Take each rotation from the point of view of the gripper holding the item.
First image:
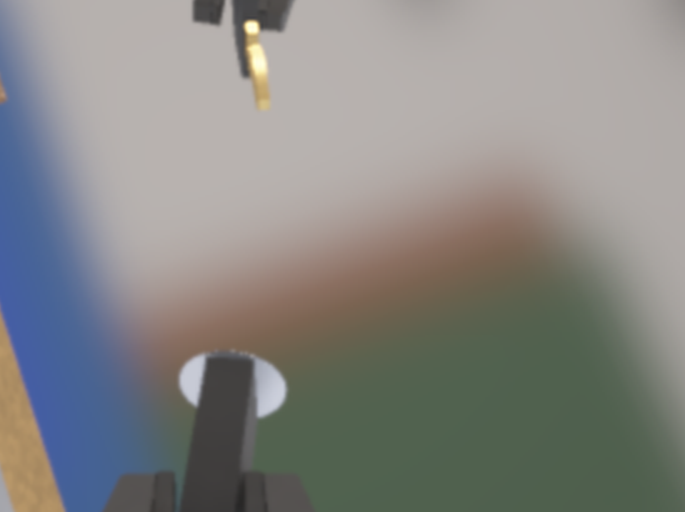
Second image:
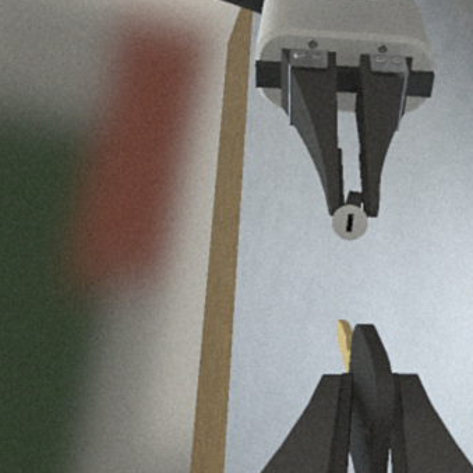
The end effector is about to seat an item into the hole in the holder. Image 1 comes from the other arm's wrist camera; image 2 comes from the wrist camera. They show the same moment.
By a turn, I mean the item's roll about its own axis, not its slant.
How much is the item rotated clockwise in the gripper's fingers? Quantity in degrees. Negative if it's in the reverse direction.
6
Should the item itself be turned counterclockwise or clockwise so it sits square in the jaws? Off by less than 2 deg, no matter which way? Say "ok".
counterclockwise
